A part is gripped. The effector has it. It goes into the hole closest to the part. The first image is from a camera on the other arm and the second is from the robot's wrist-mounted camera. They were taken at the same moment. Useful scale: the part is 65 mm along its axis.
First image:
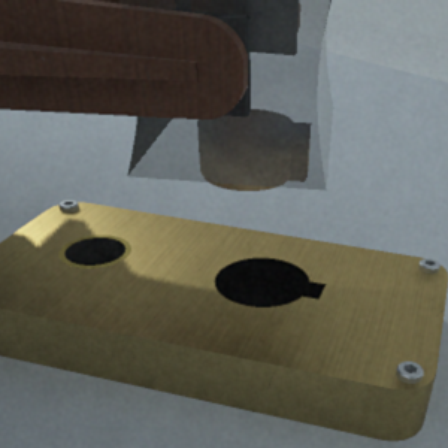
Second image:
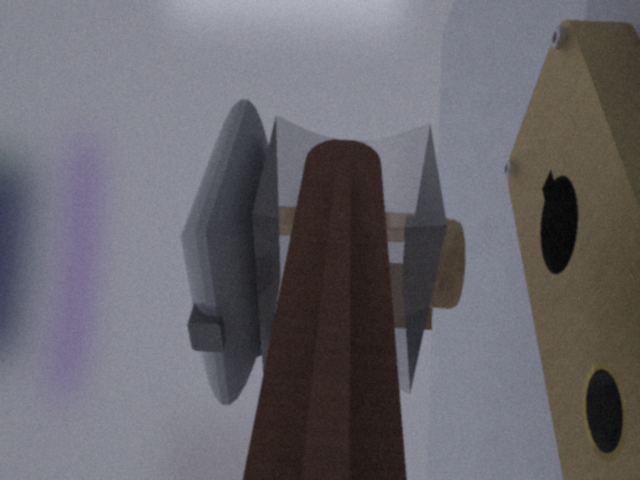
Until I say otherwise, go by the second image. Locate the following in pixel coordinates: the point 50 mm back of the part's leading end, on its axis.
(258, 252)
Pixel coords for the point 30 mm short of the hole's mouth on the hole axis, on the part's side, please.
(435, 218)
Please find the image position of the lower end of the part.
(455, 264)
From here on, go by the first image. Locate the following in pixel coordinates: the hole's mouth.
(262, 281)
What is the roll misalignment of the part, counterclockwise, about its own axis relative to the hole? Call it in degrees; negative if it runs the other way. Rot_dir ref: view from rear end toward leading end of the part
+11
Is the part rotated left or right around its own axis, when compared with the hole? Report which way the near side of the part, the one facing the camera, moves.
right
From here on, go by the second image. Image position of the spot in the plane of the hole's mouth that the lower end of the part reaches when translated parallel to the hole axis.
(550, 269)
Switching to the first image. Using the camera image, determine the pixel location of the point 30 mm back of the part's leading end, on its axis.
(245, 35)
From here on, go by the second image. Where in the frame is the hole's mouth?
(557, 225)
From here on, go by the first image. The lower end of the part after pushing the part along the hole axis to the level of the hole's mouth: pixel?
(247, 259)
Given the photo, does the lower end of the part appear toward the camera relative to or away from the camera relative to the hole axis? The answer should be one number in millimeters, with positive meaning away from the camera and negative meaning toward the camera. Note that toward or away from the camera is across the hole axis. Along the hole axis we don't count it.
+10.9
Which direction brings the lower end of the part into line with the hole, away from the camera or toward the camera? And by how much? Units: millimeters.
toward, 10.9 mm
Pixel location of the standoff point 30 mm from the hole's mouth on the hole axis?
(263, 164)
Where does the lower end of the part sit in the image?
(246, 173)
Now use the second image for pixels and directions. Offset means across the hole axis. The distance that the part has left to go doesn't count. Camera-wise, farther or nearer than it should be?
Farther
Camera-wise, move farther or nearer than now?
Nearer
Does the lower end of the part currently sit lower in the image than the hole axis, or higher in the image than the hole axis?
lower
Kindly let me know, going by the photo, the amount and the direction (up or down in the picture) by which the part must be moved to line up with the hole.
Up, 11.2 mm
